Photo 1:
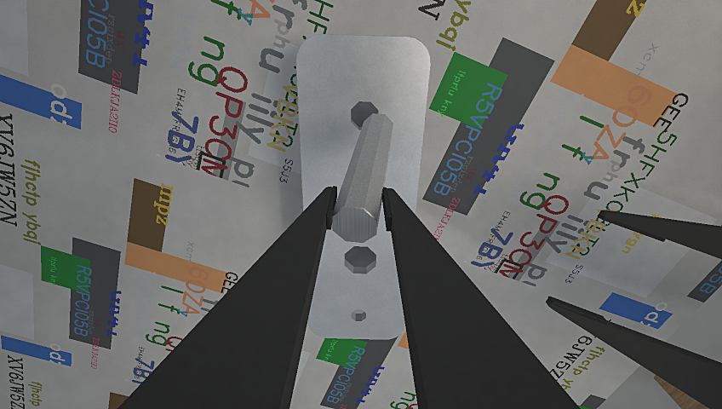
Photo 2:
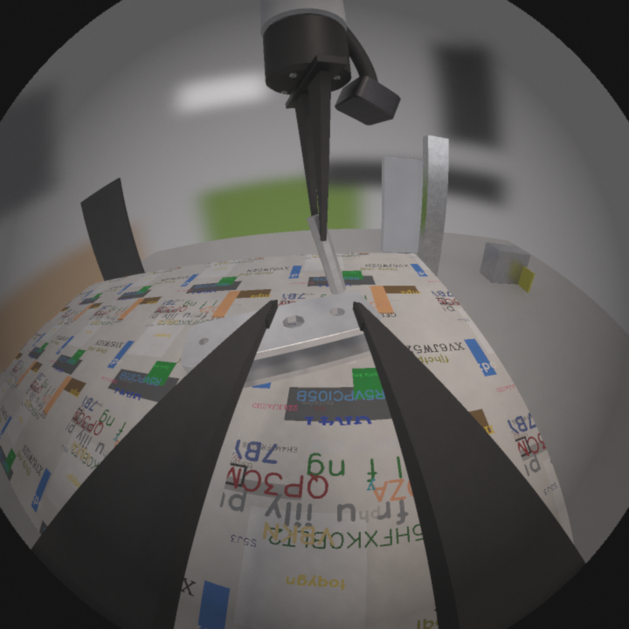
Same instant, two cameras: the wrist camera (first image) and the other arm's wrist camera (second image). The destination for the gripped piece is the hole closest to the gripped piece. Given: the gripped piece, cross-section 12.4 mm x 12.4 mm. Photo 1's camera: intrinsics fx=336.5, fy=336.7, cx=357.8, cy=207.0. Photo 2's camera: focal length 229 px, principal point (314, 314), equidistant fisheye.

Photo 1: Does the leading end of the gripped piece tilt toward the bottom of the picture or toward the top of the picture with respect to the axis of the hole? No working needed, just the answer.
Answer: up
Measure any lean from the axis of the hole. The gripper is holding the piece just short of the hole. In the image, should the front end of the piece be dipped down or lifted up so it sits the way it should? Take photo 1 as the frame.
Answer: down
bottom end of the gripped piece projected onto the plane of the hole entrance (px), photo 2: (338, 315)
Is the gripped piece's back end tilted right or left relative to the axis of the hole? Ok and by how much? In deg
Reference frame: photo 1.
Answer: 8° left
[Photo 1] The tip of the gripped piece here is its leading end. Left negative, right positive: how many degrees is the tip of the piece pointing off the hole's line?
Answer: 8°
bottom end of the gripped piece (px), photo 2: (338, 290)
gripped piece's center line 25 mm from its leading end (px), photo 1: (371, 154)
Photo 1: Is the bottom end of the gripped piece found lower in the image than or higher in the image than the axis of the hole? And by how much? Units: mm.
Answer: 0.9 mm lower
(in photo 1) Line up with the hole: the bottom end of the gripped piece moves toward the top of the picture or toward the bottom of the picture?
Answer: up
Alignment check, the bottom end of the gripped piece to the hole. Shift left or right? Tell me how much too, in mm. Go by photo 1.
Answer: 5.9 mm left
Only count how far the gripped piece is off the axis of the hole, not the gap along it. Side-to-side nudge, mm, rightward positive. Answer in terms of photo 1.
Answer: -5.9 mm
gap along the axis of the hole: 25.4 mm
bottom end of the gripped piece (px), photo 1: (378, 127)
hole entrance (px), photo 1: (364, 116)
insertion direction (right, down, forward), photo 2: [0.07, 0.83, 0.56]
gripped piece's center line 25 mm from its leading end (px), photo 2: (330, 264)
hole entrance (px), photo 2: (337, 311)
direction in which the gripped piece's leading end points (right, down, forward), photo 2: [0.31, 0.82, 0.48]
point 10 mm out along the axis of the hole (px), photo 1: (364, 119)
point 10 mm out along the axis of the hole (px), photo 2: (337, 302)
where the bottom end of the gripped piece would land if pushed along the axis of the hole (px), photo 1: (376, 117)
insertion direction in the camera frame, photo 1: [0.01, -0.41, 0.91]
